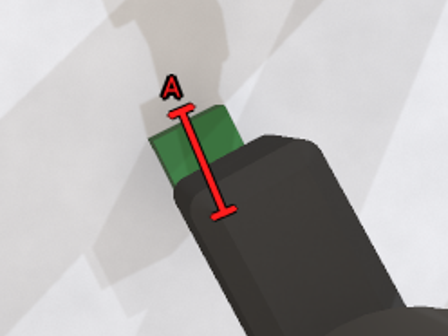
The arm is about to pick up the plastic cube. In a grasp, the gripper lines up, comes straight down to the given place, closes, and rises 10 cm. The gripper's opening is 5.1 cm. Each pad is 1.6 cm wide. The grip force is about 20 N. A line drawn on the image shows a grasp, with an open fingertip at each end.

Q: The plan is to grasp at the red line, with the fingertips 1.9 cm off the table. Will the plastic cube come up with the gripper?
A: Yes
